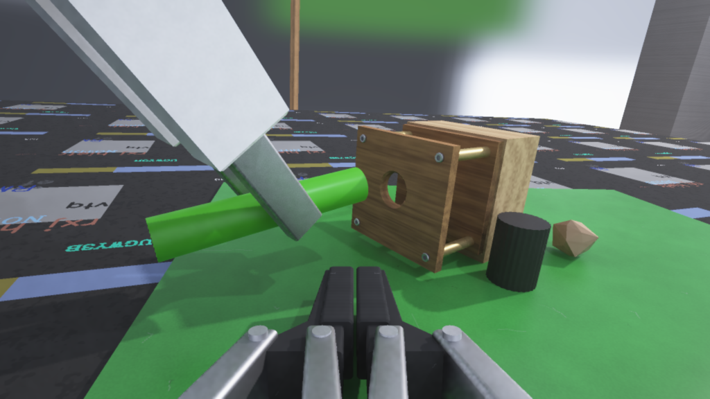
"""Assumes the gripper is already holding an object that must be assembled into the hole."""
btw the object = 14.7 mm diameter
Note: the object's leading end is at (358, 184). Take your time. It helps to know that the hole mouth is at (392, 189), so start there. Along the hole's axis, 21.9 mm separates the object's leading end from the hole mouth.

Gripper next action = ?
Tilt the object's tail end 5 degrees toward the top of the picture and 8 degrees nearer to the camera, pivoting on its leading end. Shift the object 5 mm toward the bottom of the picture and 3 mm further from the camera. Then slide it straight in.

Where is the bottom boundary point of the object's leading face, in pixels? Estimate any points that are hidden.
(362, 201)

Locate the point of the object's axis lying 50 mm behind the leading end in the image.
(242, 215)

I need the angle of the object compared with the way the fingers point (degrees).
61 degrees

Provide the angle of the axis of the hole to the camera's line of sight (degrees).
46 degrees

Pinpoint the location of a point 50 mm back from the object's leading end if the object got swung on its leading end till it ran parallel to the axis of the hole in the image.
(245, 202)

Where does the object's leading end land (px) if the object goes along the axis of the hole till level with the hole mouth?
(394, 178)

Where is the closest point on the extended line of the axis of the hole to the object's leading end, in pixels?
(356, 196)
